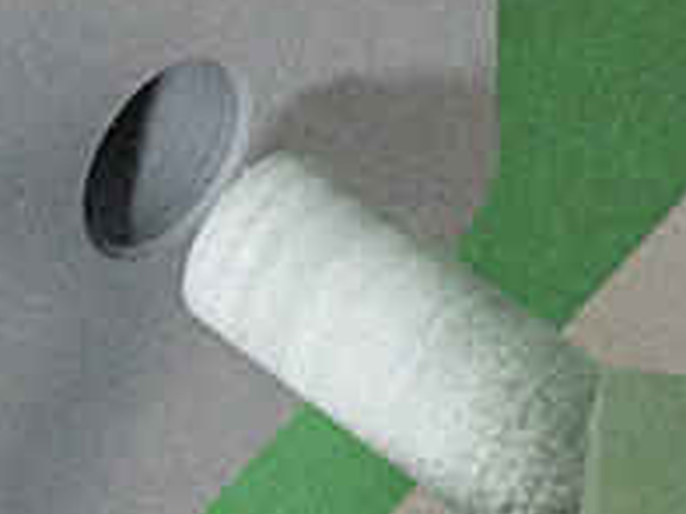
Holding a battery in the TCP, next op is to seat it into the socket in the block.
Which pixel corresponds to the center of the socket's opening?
(171, 161)
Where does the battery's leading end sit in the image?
(251, 234)
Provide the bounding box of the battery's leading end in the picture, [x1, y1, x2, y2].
[180, 147, 317, 317]
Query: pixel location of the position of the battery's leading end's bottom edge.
(194, 315)
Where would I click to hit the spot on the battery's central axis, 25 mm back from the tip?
(521, 432)
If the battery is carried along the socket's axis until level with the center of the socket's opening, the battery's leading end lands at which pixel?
(162, 169)
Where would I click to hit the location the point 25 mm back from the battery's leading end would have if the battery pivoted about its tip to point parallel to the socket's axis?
(521, 432)
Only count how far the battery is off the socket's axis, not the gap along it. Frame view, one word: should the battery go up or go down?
up
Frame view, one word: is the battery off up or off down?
down
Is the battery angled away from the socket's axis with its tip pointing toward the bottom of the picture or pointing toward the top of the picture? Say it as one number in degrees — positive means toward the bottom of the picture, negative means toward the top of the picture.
0
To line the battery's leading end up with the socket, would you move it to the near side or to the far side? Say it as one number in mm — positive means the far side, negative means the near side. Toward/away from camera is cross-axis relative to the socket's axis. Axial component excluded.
0
